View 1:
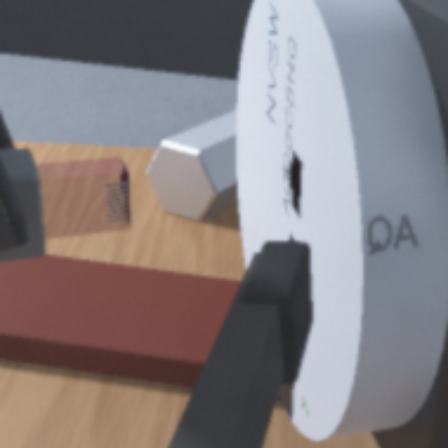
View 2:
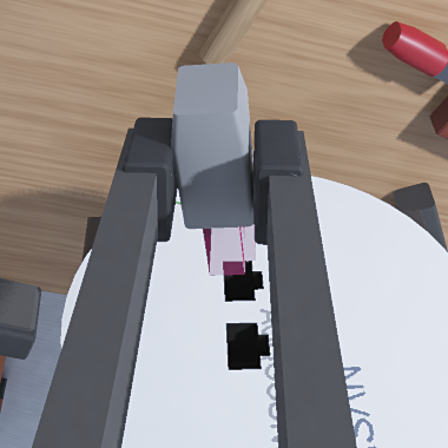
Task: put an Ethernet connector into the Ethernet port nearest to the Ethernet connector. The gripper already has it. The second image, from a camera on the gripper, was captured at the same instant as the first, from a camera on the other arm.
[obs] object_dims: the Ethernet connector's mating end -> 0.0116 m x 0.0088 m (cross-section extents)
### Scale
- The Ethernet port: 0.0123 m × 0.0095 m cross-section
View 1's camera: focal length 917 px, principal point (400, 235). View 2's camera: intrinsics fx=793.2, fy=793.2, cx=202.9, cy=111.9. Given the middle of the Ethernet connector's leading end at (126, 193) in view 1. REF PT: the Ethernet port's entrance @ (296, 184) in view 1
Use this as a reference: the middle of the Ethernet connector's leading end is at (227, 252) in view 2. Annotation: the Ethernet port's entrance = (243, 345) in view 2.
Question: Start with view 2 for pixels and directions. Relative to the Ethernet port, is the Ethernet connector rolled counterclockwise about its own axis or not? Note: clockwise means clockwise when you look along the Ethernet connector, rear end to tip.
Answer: No

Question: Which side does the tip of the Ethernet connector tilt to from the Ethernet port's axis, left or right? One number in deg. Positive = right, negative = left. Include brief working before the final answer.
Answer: Tip at (227, 252)
30 mm back along its center line: (212, 134)
If it were straight, that would be at (229, 133)
The difference has a component of 16.5 px left
At about 5.88 px/mm, that's 16.5 / 5.88 = 2.8 mm
Its rear end leans asin(2.8 / 30) = 5° that way, so its tip points right
=> 5

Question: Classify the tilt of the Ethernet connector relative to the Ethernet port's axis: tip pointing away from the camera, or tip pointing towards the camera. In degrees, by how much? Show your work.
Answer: If it were straight, the Ethernet connector would be seen about 42° from end-on
It's seen about 42° from end-on
Its rear end leans 42 - 42 = 0°
=> 0 deg

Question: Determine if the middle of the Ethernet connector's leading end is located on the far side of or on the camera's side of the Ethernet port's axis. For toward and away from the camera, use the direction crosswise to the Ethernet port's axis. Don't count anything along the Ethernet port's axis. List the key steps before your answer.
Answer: View 2: tip at (227, 252), Ethernet port at (243, 345)
View 1: tip at (126, 193), Ethernet port at (296, 184)
Let g be the gap along the axis, d the offset away from view 2's camera, and s the offset to the right in view 2
s ≈ -3.7 mm
In view 2 it looks 17.1 mm out along the axis: 0.58 g + 0.82 d + 0.01 s = 17.1
In view 1 it looks 30.9 mm out along the axis: 0.97 g + 0.12 d + 0.23 s = 30.9
Solving: g = 33.0 mm, d = -2.5 mm
=> Camera's side

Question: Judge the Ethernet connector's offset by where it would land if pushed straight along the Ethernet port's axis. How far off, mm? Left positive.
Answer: 3.7 mm
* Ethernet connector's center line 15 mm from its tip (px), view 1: (38, 201)
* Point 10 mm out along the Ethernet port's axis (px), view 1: (247, 187)
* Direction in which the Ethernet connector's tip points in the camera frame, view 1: [0.89, -0.12, 0.44]
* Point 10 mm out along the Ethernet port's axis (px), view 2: (244, 317)
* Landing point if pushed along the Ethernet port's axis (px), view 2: (226, 354)
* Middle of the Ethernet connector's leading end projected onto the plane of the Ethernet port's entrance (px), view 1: (302, 181)

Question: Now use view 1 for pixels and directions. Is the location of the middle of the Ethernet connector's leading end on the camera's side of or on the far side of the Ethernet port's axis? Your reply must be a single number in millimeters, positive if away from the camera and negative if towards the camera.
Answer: -4.4
